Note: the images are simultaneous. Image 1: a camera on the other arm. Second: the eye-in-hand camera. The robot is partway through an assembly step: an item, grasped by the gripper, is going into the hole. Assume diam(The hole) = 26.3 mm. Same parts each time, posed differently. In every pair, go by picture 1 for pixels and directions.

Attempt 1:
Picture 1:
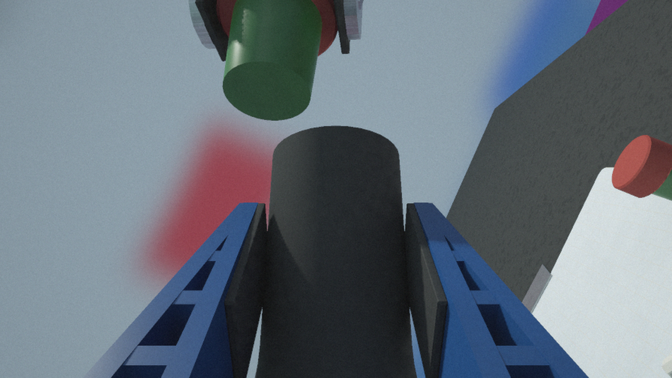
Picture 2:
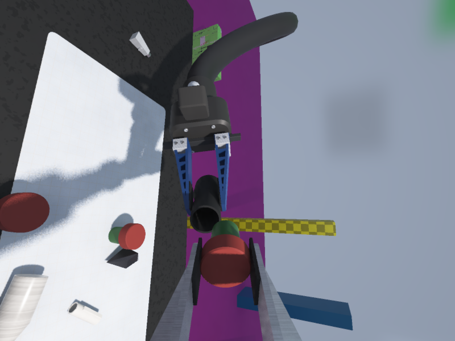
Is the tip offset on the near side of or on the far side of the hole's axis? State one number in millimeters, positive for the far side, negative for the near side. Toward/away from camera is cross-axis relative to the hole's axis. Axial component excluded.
3.9
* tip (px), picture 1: (267,93)

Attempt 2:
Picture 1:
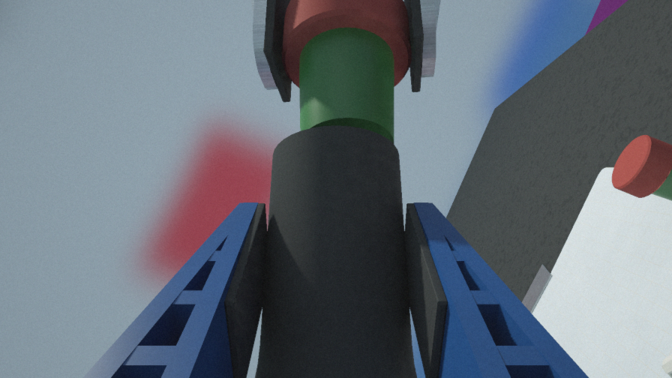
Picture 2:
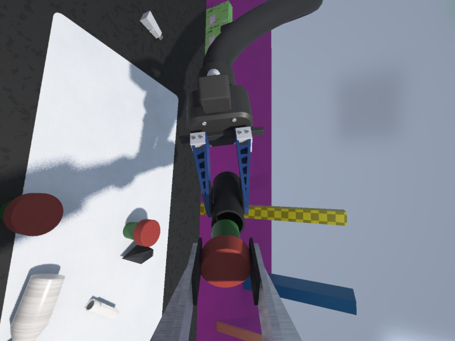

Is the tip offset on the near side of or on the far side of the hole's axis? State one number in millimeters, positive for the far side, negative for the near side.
2.0
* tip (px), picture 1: (347,146)

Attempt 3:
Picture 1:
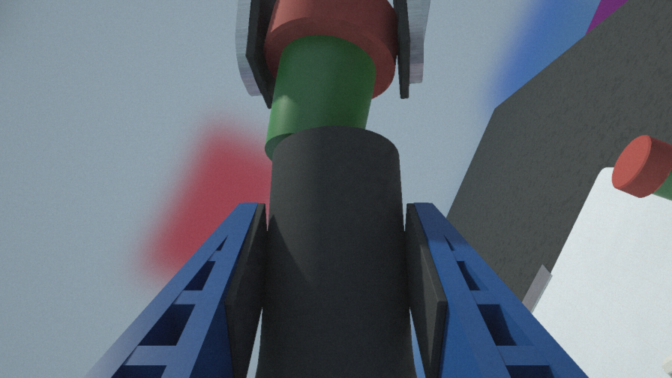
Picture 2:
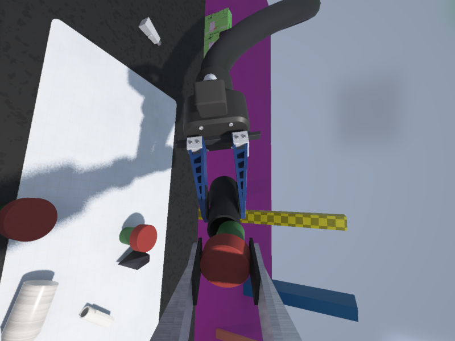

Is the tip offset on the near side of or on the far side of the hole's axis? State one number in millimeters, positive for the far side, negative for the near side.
2.2
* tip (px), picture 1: (311,157)

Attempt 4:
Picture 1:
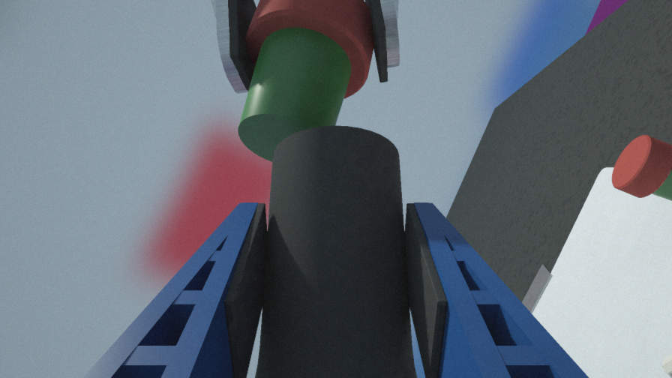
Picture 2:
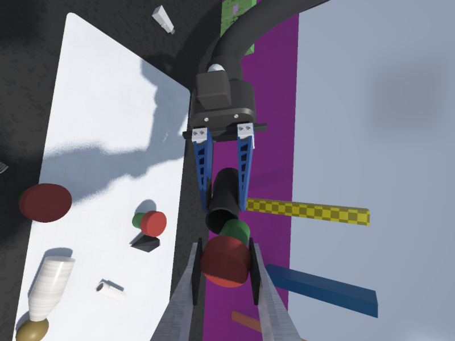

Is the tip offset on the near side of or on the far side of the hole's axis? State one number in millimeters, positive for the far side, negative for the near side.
5.0
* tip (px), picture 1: (282,142)

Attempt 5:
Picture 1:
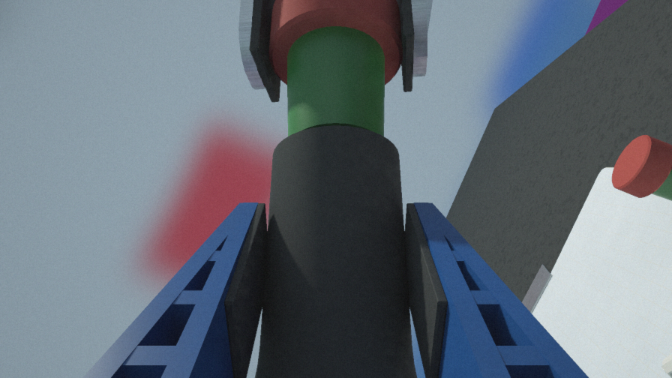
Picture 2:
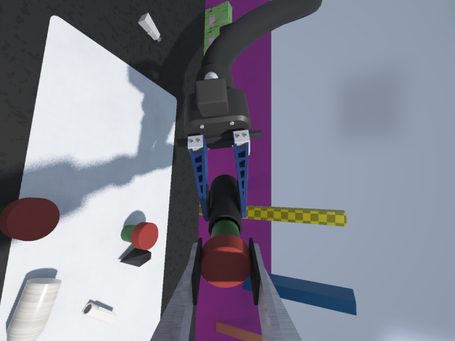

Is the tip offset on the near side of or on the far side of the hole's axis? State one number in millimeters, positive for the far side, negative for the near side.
0.0
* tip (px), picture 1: (335,149)
